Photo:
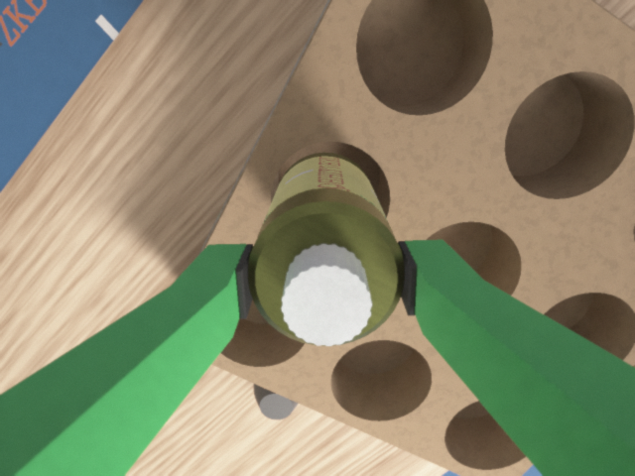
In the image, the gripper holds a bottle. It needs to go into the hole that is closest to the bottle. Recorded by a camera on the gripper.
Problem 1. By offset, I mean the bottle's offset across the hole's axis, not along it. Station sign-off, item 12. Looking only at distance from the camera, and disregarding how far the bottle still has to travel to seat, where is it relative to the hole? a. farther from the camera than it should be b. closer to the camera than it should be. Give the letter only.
b
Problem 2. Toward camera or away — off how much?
1.5 mm toward the camera.
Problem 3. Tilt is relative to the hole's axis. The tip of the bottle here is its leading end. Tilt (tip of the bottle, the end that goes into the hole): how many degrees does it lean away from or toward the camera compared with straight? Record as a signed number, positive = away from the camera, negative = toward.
3°
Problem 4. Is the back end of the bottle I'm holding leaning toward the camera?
Yes.
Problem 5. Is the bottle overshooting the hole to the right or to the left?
left
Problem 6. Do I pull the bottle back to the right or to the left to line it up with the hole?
right
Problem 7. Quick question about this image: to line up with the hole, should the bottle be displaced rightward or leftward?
It should be displaced rightward.
